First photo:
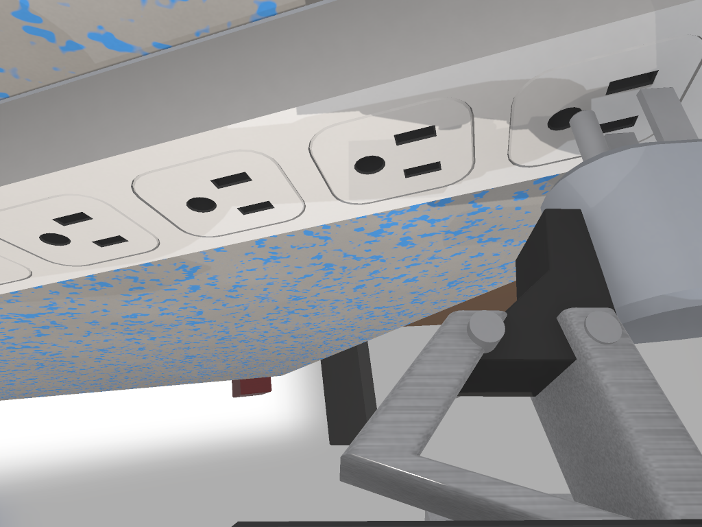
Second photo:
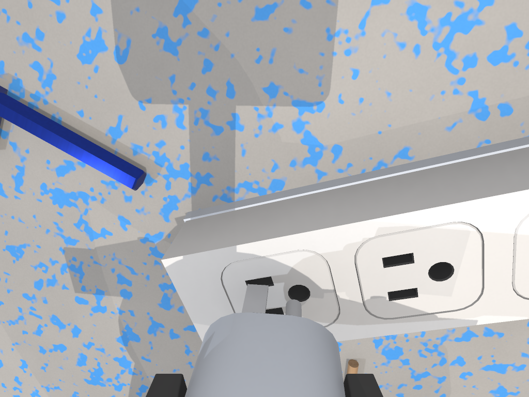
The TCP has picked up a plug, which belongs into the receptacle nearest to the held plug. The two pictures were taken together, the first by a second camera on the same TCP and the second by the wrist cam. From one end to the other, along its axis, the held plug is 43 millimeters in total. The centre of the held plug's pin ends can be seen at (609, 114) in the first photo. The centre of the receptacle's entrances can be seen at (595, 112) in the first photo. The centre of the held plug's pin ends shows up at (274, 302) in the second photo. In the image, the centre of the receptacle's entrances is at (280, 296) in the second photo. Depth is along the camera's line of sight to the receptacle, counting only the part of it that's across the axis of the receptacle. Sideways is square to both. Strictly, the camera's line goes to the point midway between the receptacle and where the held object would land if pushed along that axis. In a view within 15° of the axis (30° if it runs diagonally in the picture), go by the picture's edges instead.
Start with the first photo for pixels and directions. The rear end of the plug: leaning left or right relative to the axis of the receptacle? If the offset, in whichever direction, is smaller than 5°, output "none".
none

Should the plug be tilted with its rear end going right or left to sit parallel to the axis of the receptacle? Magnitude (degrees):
0°

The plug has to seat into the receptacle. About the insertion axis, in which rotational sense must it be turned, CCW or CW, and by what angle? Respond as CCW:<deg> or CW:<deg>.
CCW:16

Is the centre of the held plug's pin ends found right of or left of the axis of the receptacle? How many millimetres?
Right, 2.1 mm

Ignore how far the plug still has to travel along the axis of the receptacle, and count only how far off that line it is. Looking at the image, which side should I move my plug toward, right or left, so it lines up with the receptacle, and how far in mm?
Left, 2.1 mm
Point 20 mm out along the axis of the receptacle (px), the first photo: (628, 196)
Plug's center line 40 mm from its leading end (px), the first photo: (687, 304)
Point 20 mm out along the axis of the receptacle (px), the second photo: (276, 351)
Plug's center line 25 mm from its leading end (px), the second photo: (267, 378)
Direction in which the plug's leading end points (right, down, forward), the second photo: [0.09, -0.43, 0.90]
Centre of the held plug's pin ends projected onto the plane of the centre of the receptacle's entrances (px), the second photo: (275, 298)
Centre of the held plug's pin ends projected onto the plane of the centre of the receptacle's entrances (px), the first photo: (606, 107)
